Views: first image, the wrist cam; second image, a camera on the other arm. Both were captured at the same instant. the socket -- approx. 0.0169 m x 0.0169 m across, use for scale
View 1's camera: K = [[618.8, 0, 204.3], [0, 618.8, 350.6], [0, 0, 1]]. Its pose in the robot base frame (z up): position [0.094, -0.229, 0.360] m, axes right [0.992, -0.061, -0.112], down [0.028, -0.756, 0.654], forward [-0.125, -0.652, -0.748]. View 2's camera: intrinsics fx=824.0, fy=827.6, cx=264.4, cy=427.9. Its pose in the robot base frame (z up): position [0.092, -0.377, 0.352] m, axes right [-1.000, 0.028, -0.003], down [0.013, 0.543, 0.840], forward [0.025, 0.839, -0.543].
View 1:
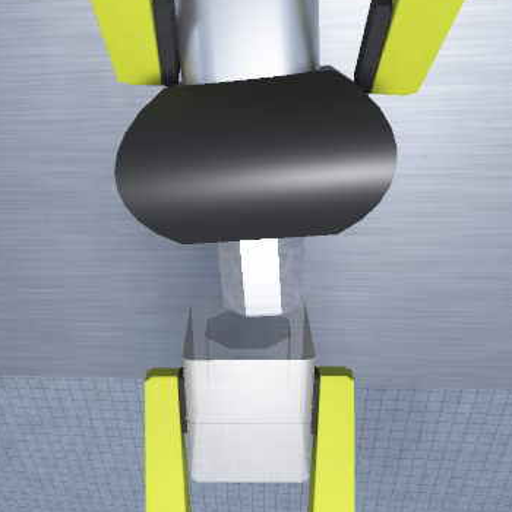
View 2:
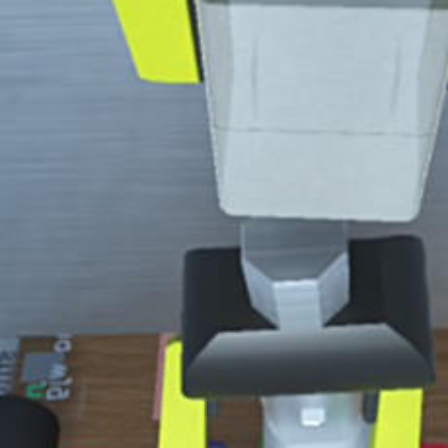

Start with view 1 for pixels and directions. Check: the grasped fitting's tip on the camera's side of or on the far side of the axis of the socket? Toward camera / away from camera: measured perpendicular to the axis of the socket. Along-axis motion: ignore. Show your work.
View 1: leading end at (265, 300), socket at (247, 327)
View 2: leading end at (293, 236), socket at (322, 139)
Let g be the gap along the axis, d the offset away from view 1's camera, and s the offset to the right in view 1
s ≈ 3.4 mm
In view 1 it looks 4.9 mm out along the axis: 0.88 g + 0.48 d - 0.01 s = 4.9
In view 2 it looks 12.7 mm out along the axis: 0.67 g - 0.74 d + 0.01 s = 12.7
Solving: g = 10.0 mm, d = -8.1 mm
Answer: Camera's side

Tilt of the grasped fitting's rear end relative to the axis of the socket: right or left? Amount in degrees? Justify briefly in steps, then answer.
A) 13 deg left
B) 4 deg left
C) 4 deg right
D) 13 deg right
Leading end at (265, 300)
30 mm back along its center line: (253, 127)
If it were straight, that would be at (267, 129)
The difference has a component of 13.7 px left
At about 6.32 px/mm, that's 13.7 / 6.32 = 2.2 mm
Its rear end leans asin(2.2 / 30) = 4° that way, so its leading end points right
Answer: B

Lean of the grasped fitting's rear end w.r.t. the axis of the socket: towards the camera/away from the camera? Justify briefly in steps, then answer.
Leading end at (265, 300)
30 mm back along its center line: (253, 127)
If it were straight, that would be at (267, 129)
The difference has a component of 2.8 px away from the camera
At about 1.31 px/mm, that's 2.8 / 1.31 = 2.1 mm
Its rear end leans asin(2.1 / 30) = 4° that way, so its leading end points towards the camera
Answer: Away
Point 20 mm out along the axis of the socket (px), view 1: (247, 233)
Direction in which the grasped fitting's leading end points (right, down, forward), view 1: [0.11, 0.89, 0.44]
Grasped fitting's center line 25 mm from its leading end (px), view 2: (304, 318)
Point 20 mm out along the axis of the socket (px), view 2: (317, 233)
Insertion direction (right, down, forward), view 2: [-0.03, -0.39, -0.92]
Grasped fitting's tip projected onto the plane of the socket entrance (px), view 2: (294, 188)
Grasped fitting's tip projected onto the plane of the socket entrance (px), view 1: (265, 347)

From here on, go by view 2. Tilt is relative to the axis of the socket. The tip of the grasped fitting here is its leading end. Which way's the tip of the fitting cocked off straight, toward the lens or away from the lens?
Toward

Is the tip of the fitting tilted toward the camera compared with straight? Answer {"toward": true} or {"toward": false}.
{"toward": true}
